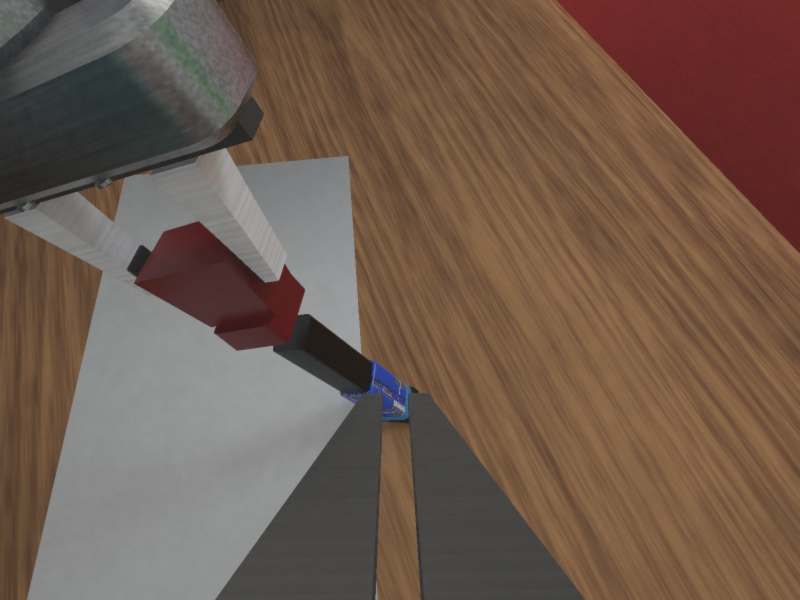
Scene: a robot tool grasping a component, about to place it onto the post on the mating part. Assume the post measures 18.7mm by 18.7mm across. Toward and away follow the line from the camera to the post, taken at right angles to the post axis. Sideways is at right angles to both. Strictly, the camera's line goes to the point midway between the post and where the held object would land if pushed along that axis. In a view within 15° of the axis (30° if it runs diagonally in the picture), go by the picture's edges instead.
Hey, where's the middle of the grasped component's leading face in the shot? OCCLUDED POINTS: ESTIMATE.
x=271, y=319
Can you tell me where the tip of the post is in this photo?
x=291, y=332
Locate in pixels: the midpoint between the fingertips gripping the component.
x=218, y=279
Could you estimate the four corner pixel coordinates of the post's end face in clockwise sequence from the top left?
x=280, y=317, x=311, y=313, x=304, y=349, x=271, y=352
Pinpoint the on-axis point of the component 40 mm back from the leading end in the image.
x=207, y=260
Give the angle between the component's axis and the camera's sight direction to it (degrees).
53 deg
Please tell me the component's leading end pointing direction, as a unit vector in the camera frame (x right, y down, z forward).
[0.40, 0.58, 0.71]
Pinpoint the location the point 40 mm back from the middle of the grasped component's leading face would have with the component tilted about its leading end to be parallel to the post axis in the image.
x=202, y=272
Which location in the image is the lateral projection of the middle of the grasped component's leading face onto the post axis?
x=264, y=314
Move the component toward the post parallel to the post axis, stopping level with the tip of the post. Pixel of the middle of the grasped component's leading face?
x=298, y=337
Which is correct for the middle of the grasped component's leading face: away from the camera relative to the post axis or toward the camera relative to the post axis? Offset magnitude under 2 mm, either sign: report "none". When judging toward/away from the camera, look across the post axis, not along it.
toward
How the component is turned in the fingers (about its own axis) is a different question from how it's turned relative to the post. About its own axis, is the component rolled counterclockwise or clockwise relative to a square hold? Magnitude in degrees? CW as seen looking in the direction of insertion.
counterclockwise, 2 deg
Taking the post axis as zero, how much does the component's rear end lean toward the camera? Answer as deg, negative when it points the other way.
-5
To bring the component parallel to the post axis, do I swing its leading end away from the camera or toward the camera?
away
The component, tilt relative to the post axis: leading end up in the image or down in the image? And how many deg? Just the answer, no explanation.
down, 7 deg
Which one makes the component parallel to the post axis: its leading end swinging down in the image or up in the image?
up
